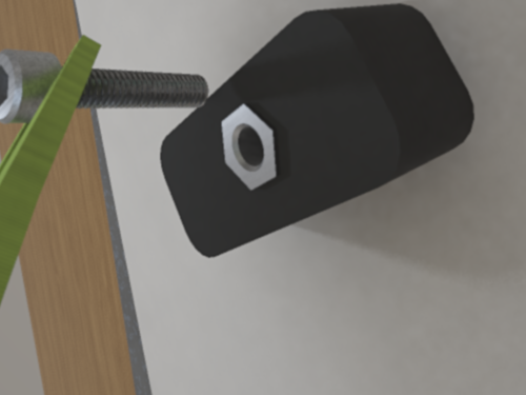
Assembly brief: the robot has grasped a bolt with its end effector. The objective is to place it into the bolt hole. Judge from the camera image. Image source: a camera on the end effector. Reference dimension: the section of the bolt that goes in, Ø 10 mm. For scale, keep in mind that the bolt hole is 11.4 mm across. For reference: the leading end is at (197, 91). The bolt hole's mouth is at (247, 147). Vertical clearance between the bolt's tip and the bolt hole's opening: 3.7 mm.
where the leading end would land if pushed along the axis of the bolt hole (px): (208, 89)

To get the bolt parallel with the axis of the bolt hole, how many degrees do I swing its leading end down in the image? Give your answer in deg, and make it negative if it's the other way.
-9

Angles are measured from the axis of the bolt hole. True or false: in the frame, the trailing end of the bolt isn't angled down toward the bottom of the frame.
True
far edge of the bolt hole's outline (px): (235, 149)
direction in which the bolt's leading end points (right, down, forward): [0.62, 0.02, 0.78]
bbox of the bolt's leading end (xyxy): [186, 74, 209, 107]

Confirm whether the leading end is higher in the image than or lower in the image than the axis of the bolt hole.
higher

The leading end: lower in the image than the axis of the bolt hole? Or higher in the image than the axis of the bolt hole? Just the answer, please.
higher
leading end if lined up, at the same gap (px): (237, 150)

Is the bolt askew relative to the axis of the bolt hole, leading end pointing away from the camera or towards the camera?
away

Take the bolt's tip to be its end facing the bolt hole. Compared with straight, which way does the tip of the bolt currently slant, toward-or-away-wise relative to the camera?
Away from the camera

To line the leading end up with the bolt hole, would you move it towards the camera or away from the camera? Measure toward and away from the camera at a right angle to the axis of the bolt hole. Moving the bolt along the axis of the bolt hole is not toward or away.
towards

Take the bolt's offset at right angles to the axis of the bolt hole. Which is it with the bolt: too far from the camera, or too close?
Too far from the camera, 11 mm.
